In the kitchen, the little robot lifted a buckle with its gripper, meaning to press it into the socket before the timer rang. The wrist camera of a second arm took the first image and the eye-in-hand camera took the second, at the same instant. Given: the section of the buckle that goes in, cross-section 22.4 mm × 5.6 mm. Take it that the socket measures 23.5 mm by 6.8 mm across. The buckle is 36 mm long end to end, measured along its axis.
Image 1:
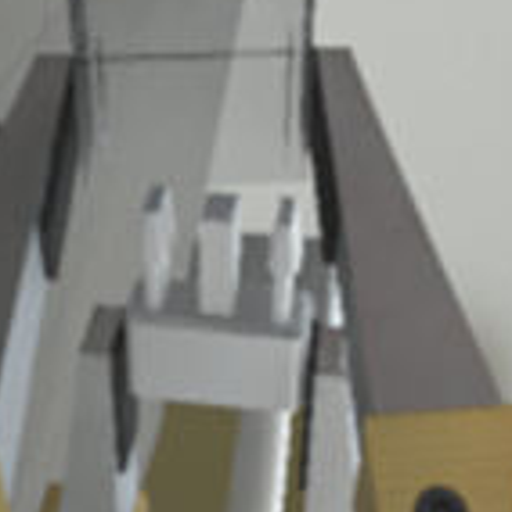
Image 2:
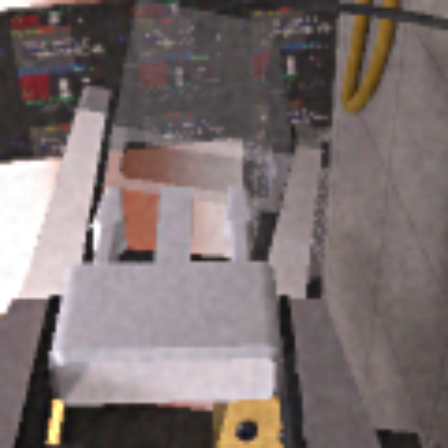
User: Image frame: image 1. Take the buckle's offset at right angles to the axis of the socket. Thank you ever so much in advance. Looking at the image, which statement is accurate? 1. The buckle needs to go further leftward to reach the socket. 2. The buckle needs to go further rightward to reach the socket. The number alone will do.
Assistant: 1

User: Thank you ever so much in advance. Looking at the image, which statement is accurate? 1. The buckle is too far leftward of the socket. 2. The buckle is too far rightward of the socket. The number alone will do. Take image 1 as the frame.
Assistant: 2

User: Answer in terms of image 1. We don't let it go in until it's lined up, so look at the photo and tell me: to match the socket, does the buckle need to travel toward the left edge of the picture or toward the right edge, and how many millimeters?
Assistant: Toward the left edge, 3 mm
